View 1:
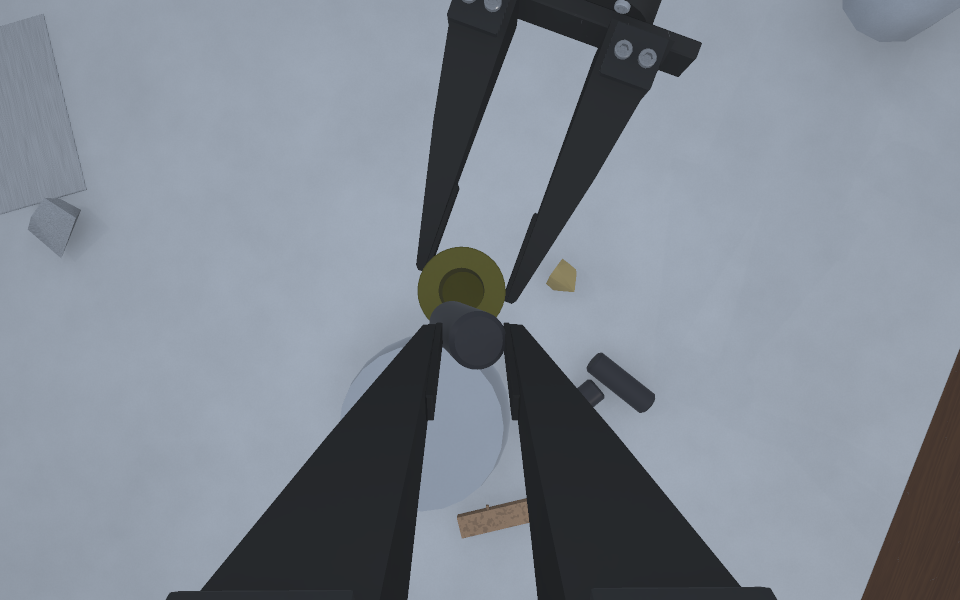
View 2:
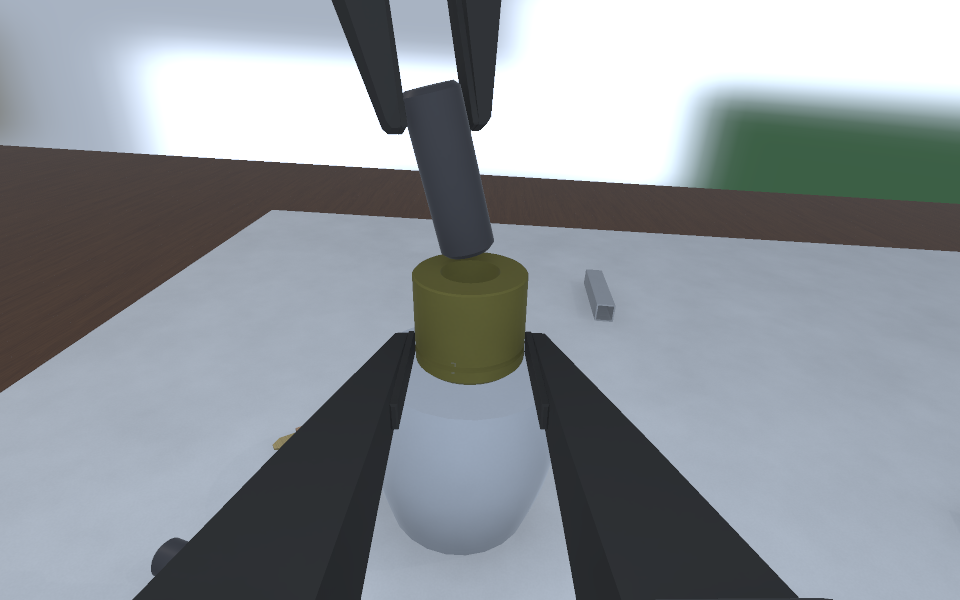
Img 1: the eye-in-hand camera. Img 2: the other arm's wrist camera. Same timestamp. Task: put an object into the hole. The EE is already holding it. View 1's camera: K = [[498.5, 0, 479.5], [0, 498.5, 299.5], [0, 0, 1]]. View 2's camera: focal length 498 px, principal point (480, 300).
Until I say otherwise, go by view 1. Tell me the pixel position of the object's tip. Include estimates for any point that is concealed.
(451, 323)
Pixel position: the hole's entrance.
(461, 290)
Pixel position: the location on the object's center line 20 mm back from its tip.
(463, 330)
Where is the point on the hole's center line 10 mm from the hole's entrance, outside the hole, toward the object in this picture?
(460, 289)
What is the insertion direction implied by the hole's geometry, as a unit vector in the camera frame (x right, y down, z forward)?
[-0.01, 0.02, 1.00]
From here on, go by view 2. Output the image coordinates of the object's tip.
(468, 250)
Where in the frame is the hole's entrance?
(470, 271)
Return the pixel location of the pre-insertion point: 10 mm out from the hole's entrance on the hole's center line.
(470, 230)
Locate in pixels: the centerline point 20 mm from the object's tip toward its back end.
(449, 172)
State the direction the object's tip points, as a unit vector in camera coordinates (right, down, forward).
[0.21, 0.88, 0.43]
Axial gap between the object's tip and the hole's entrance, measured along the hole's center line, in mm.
1.4 mm
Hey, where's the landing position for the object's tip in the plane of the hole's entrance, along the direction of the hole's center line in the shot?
(468, 255)
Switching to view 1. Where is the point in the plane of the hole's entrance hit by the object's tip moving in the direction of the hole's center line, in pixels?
(451, 323)
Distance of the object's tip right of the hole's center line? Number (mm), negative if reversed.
-3.2
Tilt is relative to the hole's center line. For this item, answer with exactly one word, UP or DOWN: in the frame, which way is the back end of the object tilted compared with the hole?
DOWN
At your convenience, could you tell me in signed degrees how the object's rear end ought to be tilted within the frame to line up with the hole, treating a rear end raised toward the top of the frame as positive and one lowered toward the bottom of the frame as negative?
+4°
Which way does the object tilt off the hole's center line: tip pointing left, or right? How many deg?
12° left
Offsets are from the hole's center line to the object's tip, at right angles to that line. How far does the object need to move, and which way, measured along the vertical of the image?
10.1 mm toward the top
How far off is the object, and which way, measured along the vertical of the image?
10.1 mm toward the bottom
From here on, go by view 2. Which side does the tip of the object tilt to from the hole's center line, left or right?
right
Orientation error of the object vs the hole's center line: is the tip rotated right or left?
right
